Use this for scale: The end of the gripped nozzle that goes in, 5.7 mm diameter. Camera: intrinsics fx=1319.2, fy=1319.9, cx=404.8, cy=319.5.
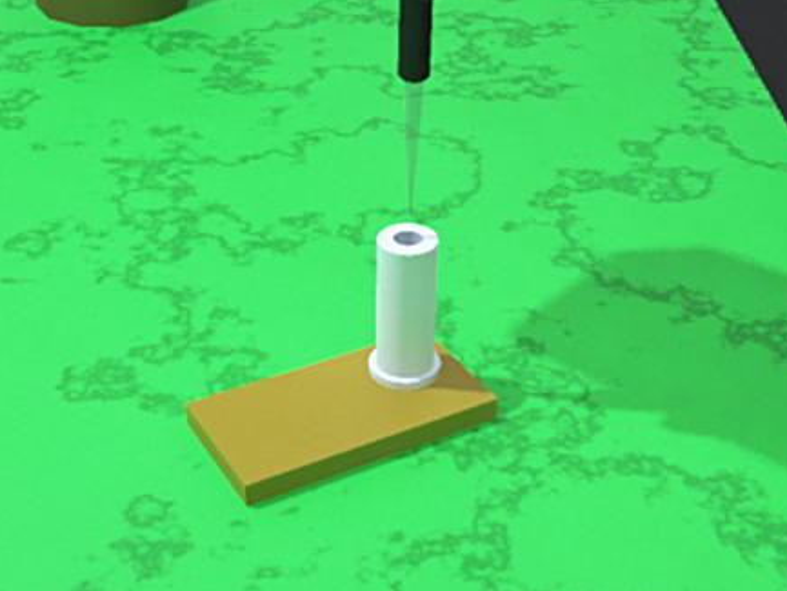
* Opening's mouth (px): (408, 238)
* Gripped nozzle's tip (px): (409, 216)
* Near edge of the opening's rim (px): (407, 246)
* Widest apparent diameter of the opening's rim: 31 px
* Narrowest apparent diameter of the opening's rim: 15 px
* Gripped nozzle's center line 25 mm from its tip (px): (412, 134)
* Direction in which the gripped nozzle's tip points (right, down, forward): [-0.02, 0.83, 0.55]
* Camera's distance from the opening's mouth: 36.9 cm
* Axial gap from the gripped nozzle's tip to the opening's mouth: 0.6 cm
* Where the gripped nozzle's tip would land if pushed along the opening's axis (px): (409, 235)

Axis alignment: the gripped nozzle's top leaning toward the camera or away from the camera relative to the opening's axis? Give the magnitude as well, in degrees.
0°

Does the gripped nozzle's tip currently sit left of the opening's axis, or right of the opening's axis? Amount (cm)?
0.0 cm
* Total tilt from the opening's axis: 0°
